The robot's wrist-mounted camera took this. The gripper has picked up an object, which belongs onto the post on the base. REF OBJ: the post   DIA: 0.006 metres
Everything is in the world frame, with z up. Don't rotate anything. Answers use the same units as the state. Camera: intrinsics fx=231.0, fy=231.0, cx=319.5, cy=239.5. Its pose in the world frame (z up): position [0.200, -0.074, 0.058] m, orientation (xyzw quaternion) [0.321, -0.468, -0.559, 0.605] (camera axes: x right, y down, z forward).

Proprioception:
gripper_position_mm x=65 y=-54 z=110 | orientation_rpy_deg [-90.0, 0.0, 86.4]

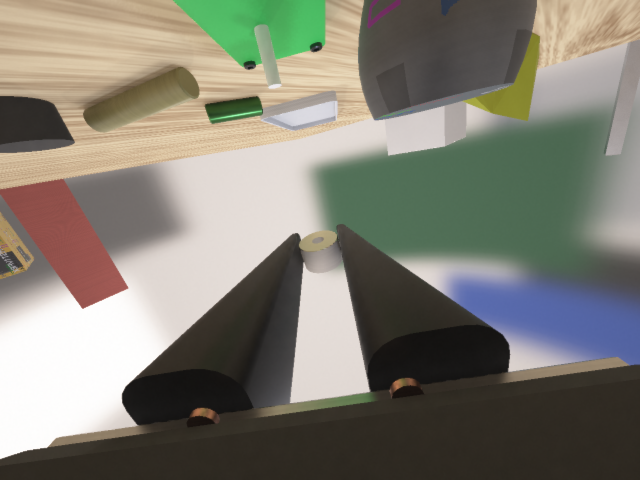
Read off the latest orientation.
[-90.0, 0.0, 86.4]

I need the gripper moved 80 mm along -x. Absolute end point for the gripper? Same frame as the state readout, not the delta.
x=-15 y=-54 z=110
